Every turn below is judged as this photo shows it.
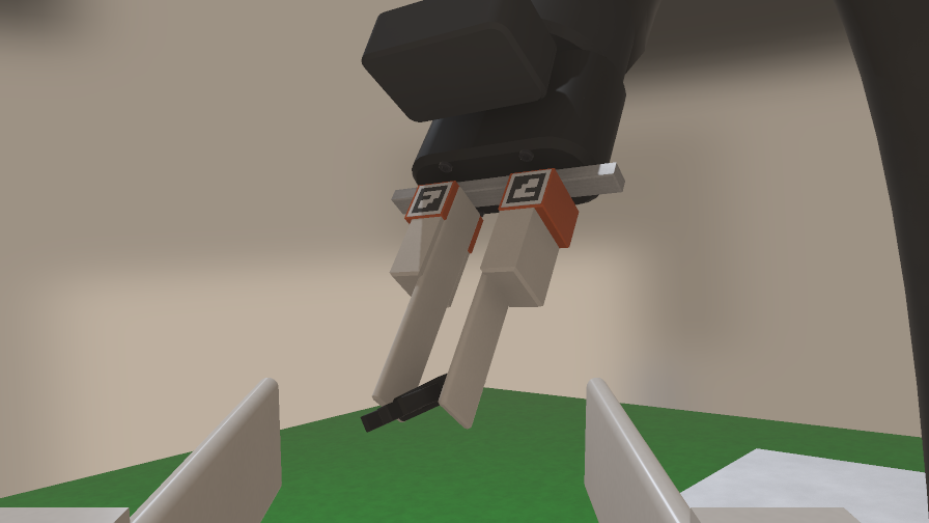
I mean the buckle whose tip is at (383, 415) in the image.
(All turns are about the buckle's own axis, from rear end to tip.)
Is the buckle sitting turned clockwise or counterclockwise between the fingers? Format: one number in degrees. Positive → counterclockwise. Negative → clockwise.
24
